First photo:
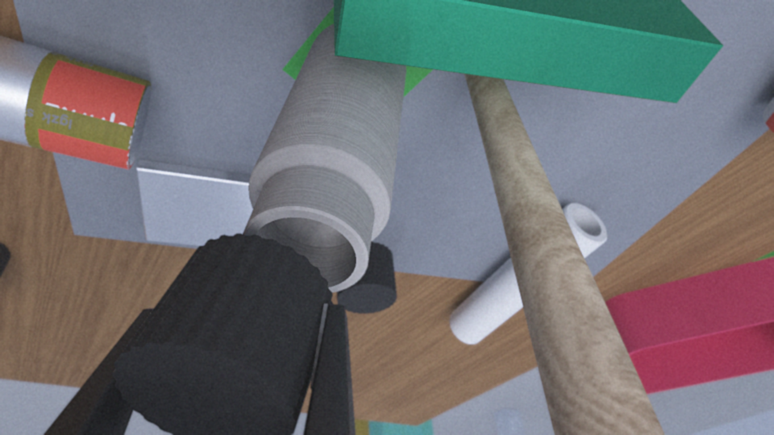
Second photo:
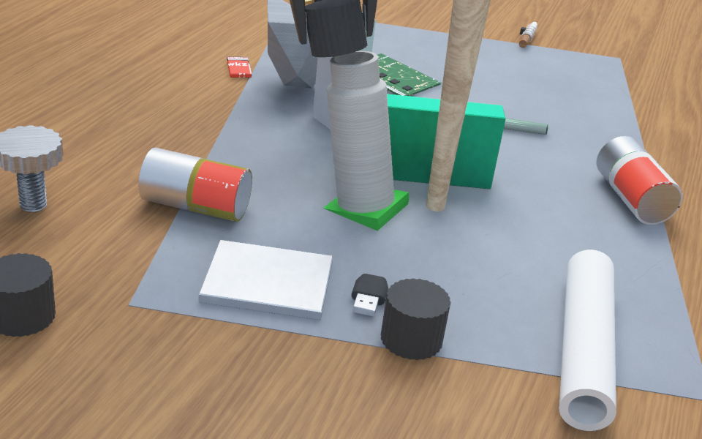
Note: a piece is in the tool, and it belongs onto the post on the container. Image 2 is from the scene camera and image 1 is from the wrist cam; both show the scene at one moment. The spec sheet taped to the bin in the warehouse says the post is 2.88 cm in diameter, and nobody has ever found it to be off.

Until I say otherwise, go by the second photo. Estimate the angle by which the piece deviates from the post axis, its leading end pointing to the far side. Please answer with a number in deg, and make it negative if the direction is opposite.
-5
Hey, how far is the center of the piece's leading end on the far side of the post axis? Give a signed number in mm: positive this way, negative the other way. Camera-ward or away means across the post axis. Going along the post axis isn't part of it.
-6
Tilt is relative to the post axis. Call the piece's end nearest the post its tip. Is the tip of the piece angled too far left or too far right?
Too far right
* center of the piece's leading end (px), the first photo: (260, 292)
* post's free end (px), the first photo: (304, 255)
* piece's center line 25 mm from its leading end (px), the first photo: (211, 390)
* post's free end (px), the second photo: (353, 57)
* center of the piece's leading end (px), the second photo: (339, 49)
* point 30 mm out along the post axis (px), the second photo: (349, 7)
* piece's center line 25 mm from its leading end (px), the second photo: (332, 7)
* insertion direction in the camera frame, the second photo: [0.09, 0.89, 0.45]
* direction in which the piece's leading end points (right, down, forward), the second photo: [0.17, 0.92, 0.36]
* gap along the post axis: 7 mm
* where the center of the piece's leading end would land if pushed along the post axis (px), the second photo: (340, 62)
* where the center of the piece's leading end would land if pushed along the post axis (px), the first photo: (269, 266)
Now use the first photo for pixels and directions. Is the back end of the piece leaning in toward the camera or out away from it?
toward
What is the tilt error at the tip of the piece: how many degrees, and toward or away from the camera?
4° away from the camera
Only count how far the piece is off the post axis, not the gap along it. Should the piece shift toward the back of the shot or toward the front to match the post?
Toward the front
